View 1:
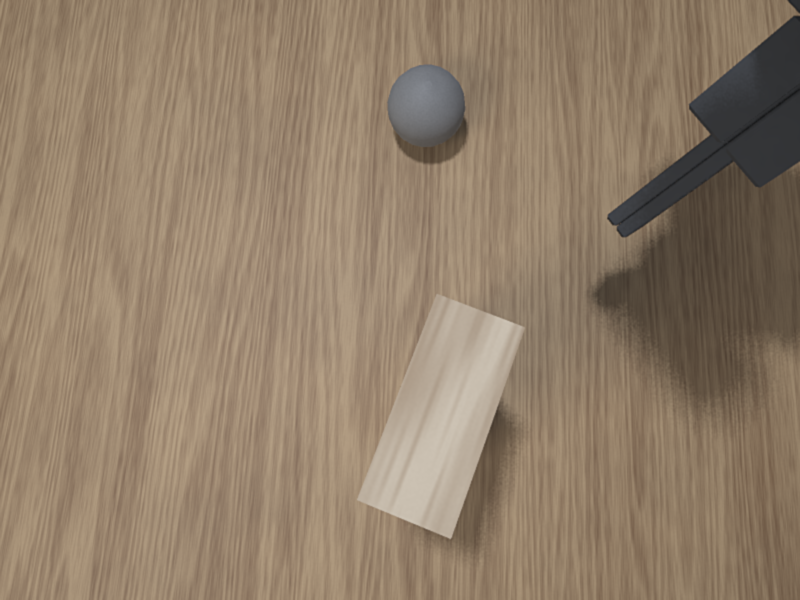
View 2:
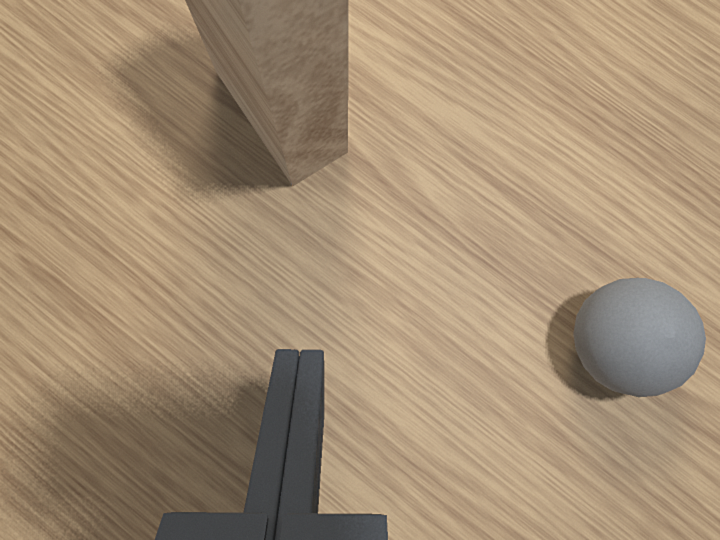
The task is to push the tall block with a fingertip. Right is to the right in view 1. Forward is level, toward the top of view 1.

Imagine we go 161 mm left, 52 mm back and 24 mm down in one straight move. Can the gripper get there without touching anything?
No.
